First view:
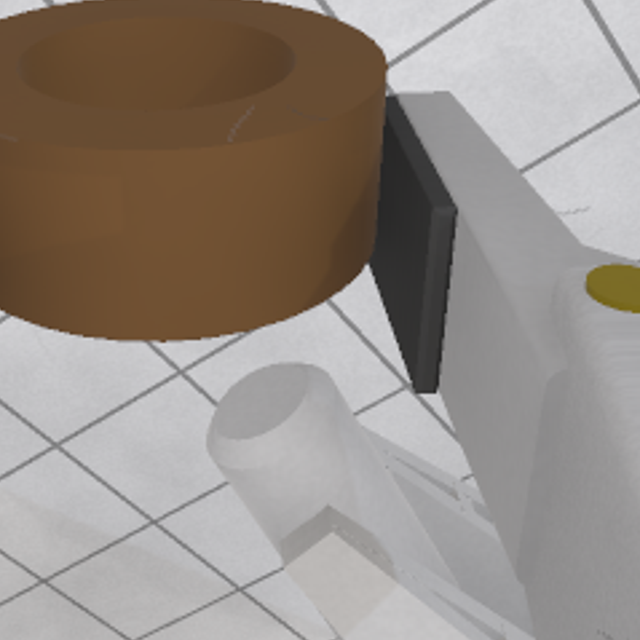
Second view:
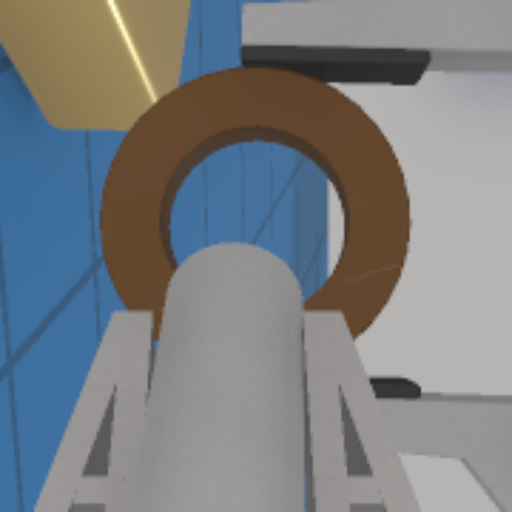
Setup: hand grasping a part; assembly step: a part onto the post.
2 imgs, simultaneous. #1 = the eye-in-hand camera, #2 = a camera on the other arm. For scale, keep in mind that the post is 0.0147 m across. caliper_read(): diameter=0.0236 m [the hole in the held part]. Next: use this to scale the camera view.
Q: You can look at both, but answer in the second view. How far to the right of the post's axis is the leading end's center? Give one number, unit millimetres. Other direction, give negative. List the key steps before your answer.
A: Leading end at (254, 220), post at (235, 295)
Gap along the axis ≈ 22.9 mm
Pushed straight on, it lands at (248, 308)
Its miss has a component of 14.7 px to the right
Scale that way ≈ 9.16 px/mm
Offset = 14.7 / 9.16 = 1.6 mm
=> 1.6
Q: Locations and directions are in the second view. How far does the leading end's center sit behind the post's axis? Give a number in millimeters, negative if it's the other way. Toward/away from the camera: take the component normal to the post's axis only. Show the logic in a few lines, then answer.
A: The second view: leading end at (254, 220), post at (235, 295)
The first view: leading end at (161, 226), post at (260, 400)
Let g be the gap along the axis, d the offset away from the second view's camera, and s the offset to the right in the second view
s ≈ 1.6 mm
In the second view it looks 9.4 mm out along the axis: 0.47 g - 0.88 d + 0.01 s = 9.4
In the first view it looks 18.0 mm out along the axis: 0.83 g - 0.11 d - 0.54 s = 18.0
Solving: g = 22.9 mm, d = 1.6 mm
=> 1.6
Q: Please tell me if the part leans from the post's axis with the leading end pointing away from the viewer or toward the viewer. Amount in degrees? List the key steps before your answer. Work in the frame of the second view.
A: Leading end at (254, 220)
10 mm back along its center line: (256, 225)
If it were straight, that would be at (256, 188)
The difference has a component of 33.2 px away from the viewer
At about 6.99 px/mm, that's 33.2 / 6.99 = 4.7 mm
Its rear end leans asin(4.7 / 10) = 28° that way, so its leading end points toward the viewer
=> 28° toward
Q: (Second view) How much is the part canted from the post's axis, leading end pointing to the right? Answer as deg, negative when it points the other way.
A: -2
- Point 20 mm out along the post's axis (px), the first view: (161, 250)
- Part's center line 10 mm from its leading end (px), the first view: (158, 125)
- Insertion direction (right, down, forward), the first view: [0.50, 0.77, 0.40]
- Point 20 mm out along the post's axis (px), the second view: (241, 218)
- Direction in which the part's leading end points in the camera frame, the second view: [-0.04, -0.03, -1.00]
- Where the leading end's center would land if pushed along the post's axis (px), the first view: (275, 403)
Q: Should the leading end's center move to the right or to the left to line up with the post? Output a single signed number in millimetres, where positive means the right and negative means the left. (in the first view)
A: -1.2
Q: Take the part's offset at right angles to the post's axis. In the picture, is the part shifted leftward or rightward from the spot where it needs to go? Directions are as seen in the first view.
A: It's shifted rightward.
